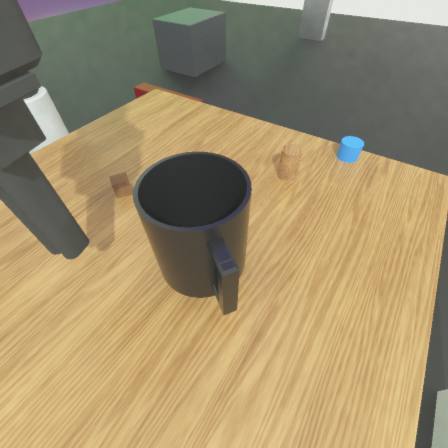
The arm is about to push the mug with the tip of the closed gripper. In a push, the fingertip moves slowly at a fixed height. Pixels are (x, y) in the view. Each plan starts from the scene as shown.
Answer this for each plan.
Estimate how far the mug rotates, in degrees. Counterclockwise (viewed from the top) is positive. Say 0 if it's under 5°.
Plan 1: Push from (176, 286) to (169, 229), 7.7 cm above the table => -20
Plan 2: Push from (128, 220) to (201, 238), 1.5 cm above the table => -15
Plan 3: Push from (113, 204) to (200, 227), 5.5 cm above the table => 0
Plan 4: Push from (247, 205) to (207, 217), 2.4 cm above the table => 24
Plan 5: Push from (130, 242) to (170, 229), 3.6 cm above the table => -19
